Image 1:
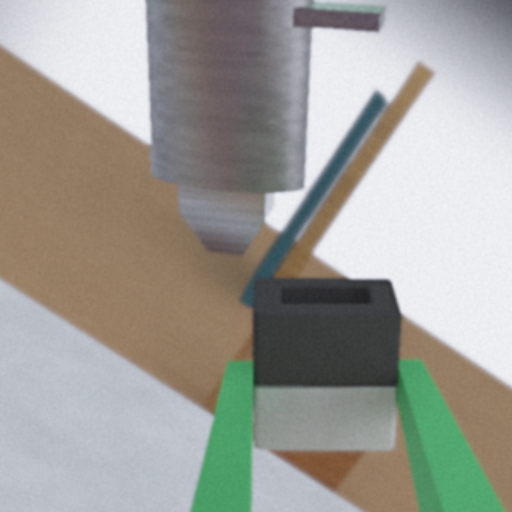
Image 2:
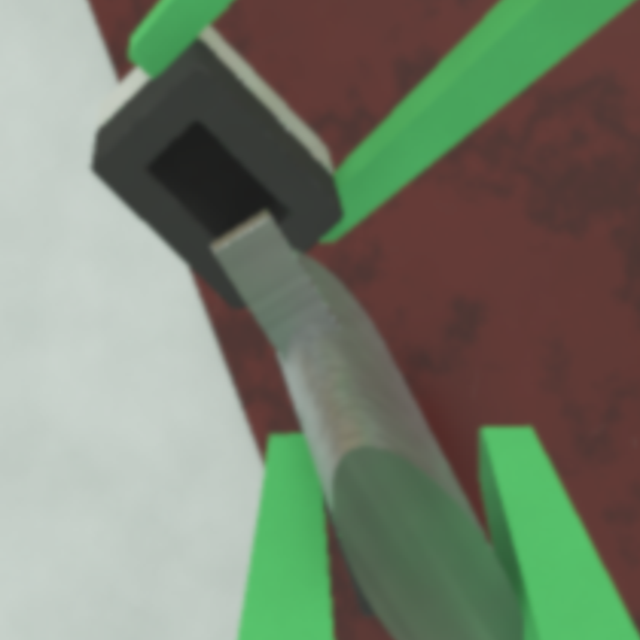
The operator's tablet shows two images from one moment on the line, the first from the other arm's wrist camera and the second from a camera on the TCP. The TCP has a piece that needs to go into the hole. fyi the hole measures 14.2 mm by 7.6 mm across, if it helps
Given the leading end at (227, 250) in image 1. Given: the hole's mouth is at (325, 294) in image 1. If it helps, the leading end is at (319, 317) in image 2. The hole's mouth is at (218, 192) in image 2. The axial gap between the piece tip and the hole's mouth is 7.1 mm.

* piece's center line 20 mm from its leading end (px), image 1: (227, 122)
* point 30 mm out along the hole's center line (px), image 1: (329, 99)
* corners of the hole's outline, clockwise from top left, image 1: (280, 285), (368, 285), (372, 303), (280, 302)
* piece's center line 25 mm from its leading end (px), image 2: (352, 394)
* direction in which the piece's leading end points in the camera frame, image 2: [-0.11, -0.36, 0.93]
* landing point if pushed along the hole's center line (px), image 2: (314, 294)
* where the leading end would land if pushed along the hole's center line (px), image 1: (228, 292)
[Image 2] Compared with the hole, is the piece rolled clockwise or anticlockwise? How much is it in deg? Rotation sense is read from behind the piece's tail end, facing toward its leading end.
clockwise, 12.2°
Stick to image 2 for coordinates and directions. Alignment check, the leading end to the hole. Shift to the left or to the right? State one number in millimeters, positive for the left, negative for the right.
8.5
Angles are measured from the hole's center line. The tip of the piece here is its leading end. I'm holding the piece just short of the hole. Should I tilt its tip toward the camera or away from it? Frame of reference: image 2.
Toward the camera.
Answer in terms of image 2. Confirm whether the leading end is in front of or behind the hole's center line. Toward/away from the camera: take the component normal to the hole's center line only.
behind
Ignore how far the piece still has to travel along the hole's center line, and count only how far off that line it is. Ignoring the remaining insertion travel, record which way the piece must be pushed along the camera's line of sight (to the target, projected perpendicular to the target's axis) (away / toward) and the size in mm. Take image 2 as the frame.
Toward, 12.8 mm
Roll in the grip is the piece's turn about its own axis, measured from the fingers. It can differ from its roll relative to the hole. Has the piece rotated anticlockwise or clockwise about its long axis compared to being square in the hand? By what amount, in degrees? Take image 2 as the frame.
anticlockwise, 29.5°
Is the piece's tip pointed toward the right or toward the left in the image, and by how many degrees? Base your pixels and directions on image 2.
Toward the left, 3.3°
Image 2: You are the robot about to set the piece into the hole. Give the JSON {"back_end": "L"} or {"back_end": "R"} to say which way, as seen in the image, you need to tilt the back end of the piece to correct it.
{"back_end": "L"}
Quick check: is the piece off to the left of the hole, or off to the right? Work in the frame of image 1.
It's off to the left.
